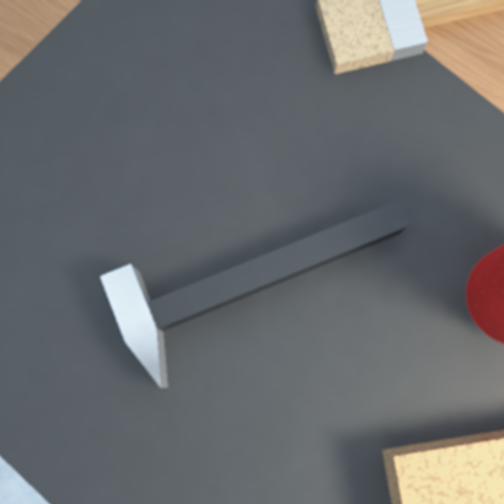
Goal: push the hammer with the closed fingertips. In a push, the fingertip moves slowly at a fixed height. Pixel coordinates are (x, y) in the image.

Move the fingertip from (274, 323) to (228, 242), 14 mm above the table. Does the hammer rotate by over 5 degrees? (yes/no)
yes
